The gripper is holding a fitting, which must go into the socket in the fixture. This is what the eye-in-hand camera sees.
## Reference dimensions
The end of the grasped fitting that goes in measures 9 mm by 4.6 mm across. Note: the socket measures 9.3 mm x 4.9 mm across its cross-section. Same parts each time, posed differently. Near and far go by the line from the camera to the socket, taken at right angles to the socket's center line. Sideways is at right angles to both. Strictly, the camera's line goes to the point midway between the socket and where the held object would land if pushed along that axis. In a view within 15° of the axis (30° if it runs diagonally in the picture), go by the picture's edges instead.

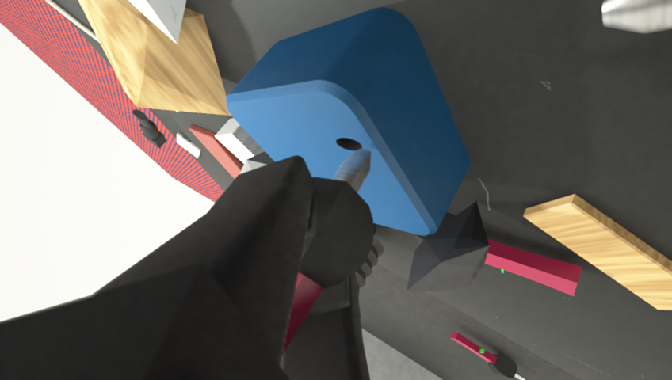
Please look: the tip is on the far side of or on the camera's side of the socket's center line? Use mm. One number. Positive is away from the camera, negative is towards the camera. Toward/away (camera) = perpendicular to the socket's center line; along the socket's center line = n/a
-5.4
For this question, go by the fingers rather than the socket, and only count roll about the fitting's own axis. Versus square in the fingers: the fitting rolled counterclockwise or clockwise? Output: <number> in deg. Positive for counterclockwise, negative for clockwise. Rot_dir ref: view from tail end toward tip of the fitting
0
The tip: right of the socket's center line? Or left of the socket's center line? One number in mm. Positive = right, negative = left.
+4.4
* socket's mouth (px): [348, 144]

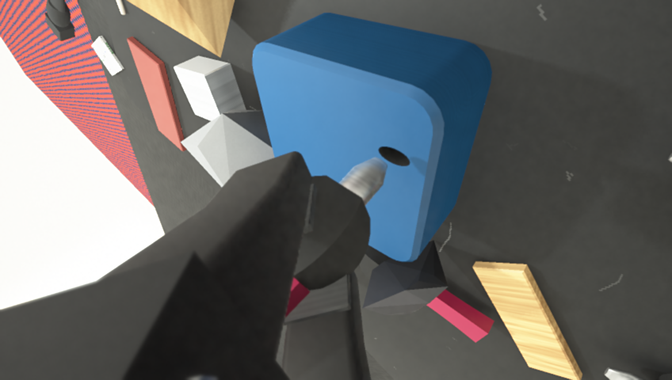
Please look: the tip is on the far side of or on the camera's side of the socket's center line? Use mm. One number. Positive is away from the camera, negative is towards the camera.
-1.7
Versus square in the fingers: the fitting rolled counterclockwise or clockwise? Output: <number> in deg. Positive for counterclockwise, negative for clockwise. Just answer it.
-22
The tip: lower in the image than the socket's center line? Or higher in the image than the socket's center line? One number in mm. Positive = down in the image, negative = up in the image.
-1.3
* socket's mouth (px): [393, 156]

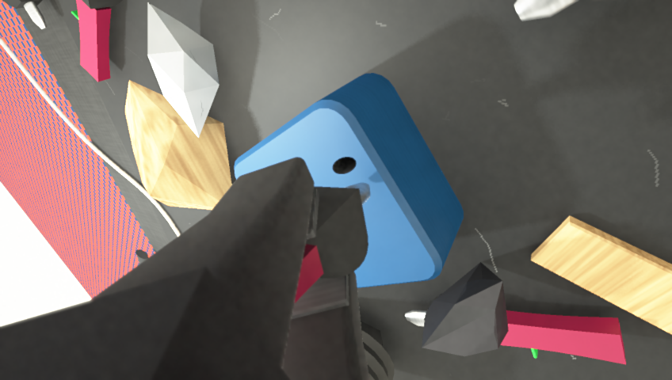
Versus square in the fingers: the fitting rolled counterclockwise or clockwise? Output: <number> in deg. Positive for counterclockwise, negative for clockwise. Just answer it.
-5
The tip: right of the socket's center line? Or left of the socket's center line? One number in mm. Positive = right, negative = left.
+7.9
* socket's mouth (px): [344, 165]

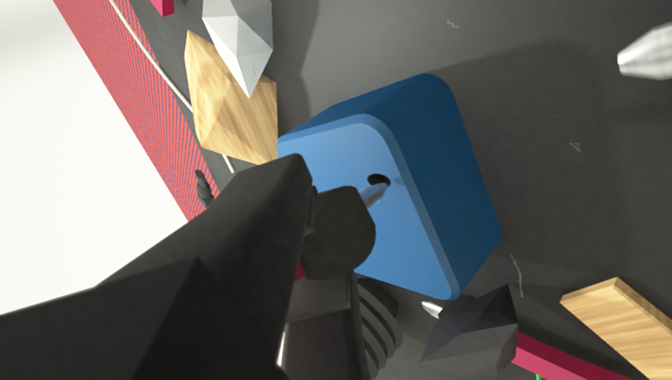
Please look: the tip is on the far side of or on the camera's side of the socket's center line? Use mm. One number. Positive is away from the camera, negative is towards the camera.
-3.7
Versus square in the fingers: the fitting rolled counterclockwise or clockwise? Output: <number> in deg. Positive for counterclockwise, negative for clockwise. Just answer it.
+18
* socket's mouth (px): [378, 181]

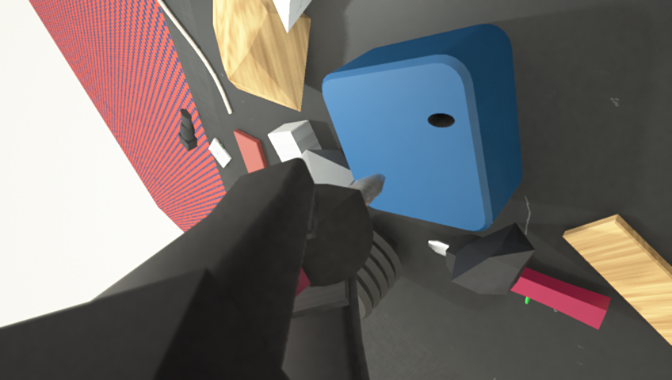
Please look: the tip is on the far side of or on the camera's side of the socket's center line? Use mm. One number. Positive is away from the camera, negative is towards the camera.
0.0
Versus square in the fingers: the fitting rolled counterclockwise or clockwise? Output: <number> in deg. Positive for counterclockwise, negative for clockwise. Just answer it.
0
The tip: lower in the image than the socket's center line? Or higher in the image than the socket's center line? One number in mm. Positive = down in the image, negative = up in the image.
0.0
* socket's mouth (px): [440, 120]

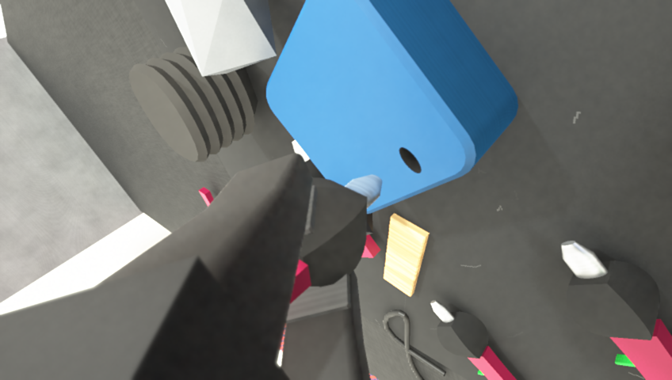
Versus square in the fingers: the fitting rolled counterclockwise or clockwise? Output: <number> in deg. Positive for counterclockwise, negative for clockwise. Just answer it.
-20
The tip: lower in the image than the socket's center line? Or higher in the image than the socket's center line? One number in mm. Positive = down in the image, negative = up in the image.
-2.7
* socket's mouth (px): [410, 160]

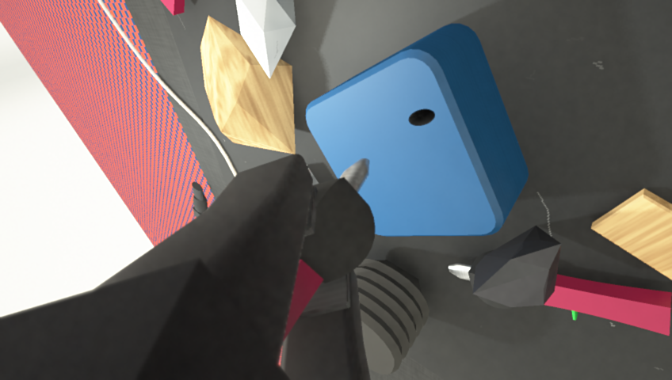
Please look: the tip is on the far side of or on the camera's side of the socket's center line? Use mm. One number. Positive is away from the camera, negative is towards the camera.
+3.1
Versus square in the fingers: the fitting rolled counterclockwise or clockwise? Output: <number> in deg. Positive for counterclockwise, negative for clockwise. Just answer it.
+15
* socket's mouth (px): [421, 117]

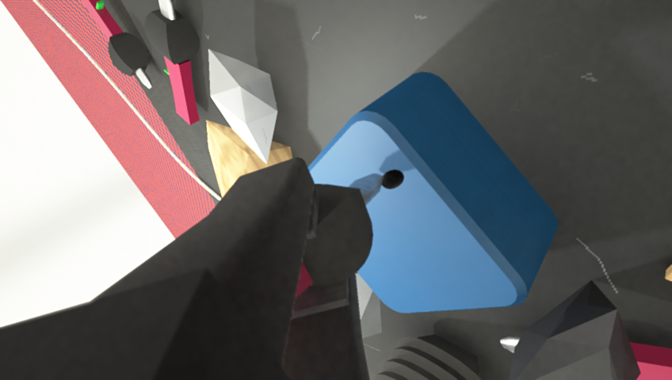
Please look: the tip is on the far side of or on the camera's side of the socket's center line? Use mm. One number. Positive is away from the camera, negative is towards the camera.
+1.5
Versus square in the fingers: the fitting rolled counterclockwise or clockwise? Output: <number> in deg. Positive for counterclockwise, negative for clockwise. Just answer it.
0
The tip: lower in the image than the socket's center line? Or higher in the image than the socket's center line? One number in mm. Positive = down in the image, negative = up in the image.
-3.3
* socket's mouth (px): [391, 179]
